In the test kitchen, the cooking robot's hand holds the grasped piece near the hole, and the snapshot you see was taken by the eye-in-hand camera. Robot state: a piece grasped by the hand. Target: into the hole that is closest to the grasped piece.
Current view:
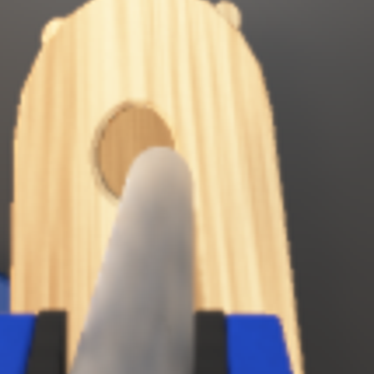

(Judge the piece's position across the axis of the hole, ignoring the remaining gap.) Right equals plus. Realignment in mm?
-4.3 mm
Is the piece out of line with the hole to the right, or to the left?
right
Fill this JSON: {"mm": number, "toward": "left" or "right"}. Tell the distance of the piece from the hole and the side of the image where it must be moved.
{"mm": 4.3, "toward": "left"}
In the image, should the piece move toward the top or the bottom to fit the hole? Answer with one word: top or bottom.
top
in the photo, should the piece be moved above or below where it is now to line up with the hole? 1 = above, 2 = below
1
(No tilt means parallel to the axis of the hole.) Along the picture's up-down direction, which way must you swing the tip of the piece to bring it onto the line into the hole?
Downward
